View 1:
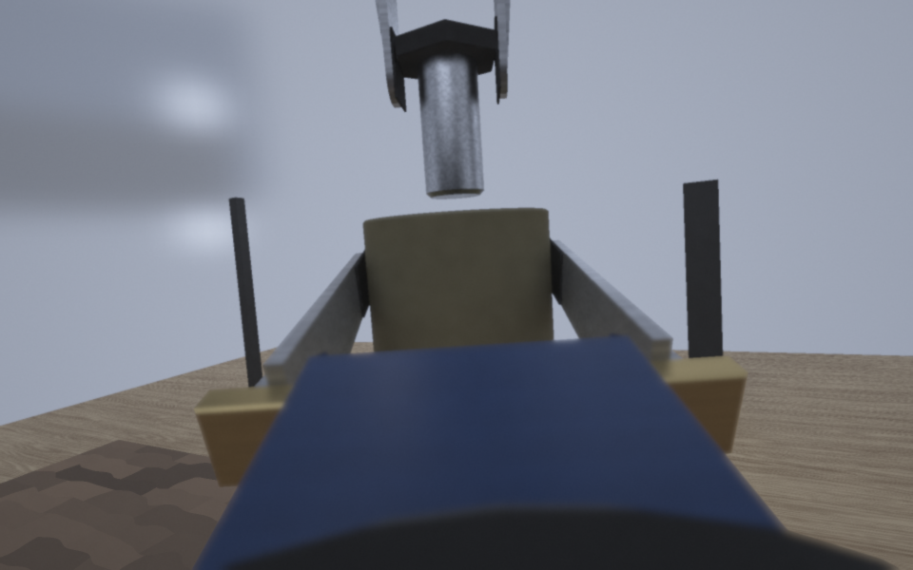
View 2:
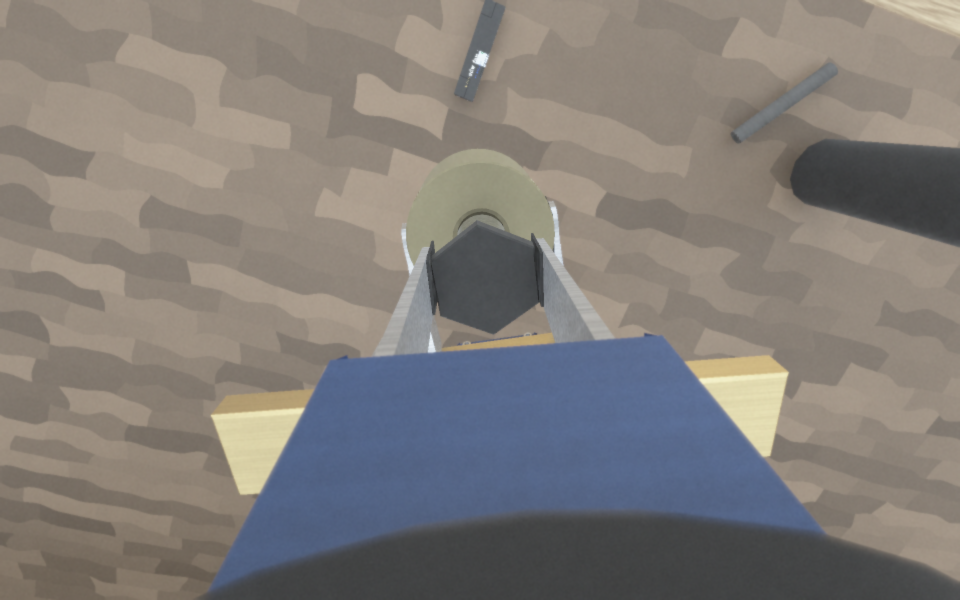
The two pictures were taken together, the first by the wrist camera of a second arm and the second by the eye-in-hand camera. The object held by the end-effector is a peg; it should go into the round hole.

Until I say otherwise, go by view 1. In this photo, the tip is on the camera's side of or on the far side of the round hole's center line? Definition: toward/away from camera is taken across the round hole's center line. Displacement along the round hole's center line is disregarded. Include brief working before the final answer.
View 1: tip at [455, 196], round hole at [456, 216]
View 2: tip at [481, 238], round hole at [481, 236]
Let g be the gap along the axis, d the offset away from view 1's camera, and s the offset to the right in view 1
s ≈ 0.0 mm
In view 1 it looks 6.2 mm out along the axis: 1.0 g - 0.05 d = 6.2
In view 2 it looks 0.6 mm out along the axis: 0.27 g - 0.96 d - 0.03 s = 0.6
Solving: g = 6.3 mm, d = 1.1 mm
Answer: Far side
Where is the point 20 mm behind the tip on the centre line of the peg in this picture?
[451, 133]
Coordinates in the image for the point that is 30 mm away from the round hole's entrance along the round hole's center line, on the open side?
[450, 120]
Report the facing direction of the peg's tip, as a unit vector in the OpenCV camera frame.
[0.06, 0.99, 0.11]
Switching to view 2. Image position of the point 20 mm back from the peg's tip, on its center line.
[483, 254]
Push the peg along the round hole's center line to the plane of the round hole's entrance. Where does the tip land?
[481, 234]
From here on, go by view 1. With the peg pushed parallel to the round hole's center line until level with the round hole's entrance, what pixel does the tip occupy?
[456, 216]
